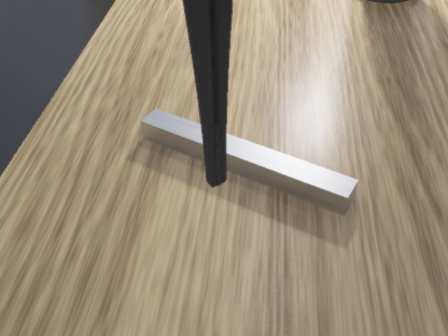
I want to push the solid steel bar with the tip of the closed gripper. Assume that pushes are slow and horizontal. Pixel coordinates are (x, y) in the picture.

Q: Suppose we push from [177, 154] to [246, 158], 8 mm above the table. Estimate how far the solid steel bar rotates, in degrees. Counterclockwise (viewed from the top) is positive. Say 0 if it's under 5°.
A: -9
